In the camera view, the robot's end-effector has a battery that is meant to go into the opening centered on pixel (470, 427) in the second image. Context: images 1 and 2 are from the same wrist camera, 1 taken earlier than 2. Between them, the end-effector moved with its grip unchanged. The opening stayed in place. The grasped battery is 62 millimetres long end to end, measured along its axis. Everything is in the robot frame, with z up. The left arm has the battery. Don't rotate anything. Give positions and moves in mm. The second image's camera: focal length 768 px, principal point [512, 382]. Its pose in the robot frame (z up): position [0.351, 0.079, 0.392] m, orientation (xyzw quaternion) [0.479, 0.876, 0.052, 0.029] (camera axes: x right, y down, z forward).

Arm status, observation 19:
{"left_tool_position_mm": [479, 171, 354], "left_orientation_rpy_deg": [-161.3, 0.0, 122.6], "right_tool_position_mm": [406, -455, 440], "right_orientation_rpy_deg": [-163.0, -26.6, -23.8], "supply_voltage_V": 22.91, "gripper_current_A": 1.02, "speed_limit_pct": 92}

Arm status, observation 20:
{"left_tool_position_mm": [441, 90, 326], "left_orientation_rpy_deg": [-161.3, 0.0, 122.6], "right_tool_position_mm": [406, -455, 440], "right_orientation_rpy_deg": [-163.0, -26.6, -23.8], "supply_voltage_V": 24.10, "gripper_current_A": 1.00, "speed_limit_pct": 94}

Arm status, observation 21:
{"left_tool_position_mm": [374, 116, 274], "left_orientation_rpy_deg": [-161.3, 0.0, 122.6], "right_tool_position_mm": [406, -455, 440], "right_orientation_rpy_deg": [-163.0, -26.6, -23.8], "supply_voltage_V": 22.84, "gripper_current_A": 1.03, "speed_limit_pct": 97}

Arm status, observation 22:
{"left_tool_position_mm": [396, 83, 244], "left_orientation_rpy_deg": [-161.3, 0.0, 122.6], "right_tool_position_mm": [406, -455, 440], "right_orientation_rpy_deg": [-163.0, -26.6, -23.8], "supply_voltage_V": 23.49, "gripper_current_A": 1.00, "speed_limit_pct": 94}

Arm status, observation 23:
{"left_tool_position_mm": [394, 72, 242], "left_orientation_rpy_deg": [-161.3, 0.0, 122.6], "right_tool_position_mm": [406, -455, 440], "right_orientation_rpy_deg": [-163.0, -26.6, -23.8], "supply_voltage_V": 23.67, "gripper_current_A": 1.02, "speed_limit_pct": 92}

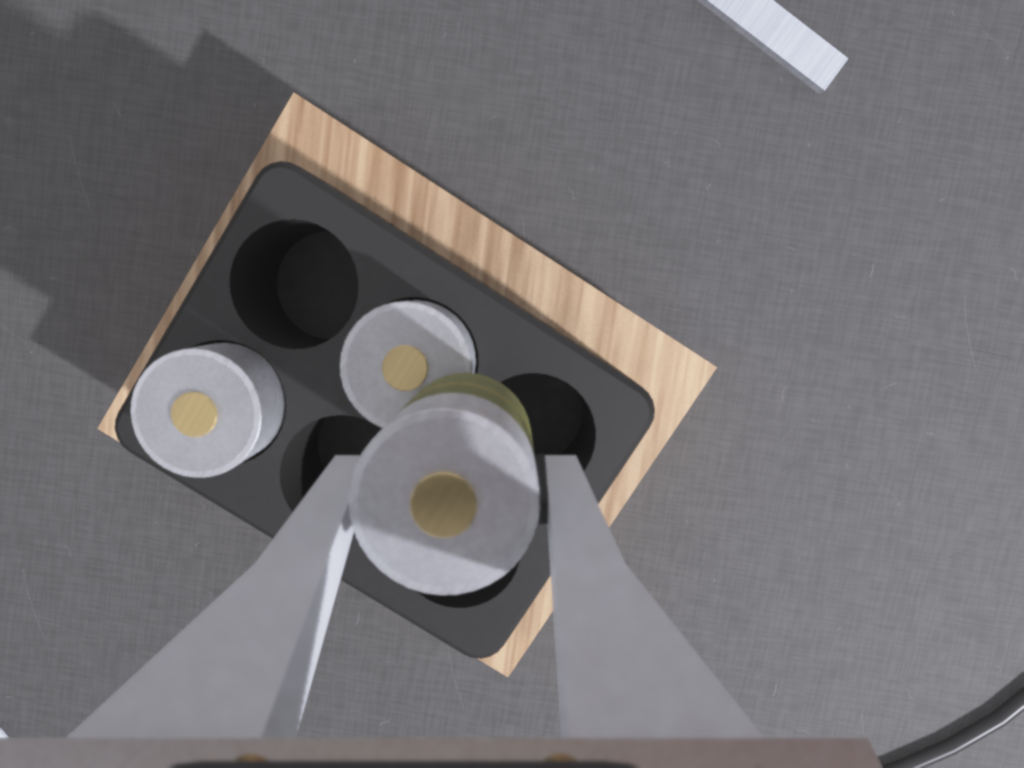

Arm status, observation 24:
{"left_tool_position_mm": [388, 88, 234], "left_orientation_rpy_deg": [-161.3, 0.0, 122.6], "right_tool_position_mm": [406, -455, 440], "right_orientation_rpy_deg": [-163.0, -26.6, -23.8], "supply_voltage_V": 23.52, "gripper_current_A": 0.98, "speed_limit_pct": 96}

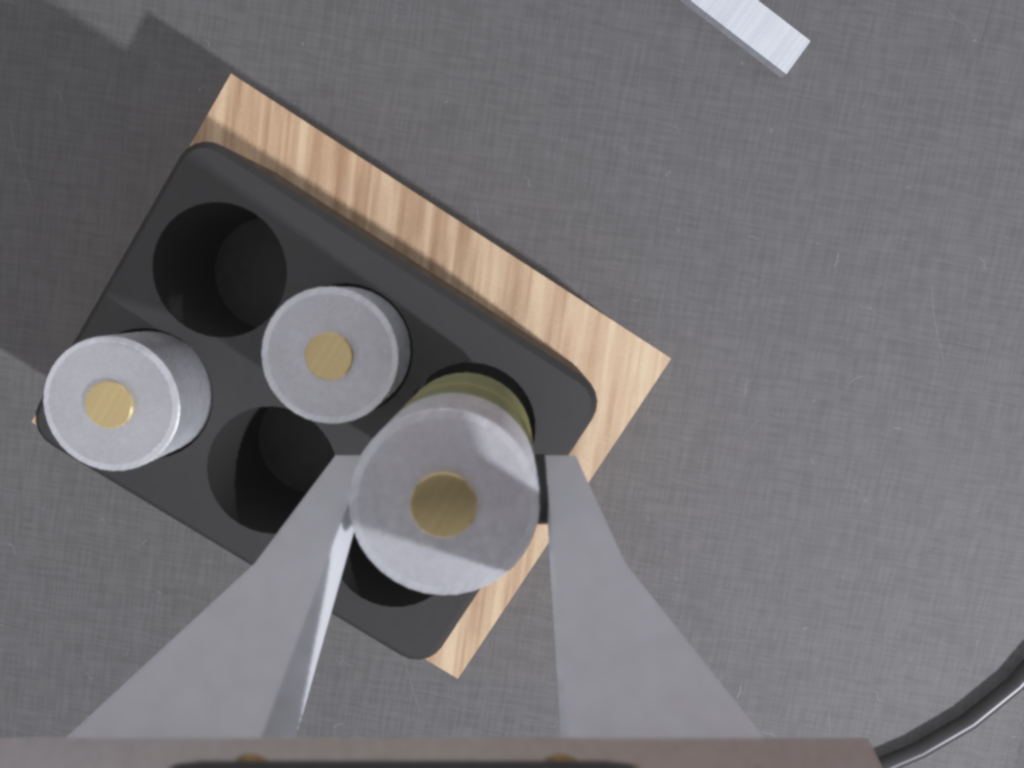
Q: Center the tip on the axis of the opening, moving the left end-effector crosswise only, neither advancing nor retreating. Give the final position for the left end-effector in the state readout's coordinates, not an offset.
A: [387, 88, 234]

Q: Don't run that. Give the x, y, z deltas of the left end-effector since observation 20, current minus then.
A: [-53, -2, -92]

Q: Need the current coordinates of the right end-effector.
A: [406, -455, 440]

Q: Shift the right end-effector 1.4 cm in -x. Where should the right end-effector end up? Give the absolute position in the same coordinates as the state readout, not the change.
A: [392, -455, 440]

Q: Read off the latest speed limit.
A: 96%
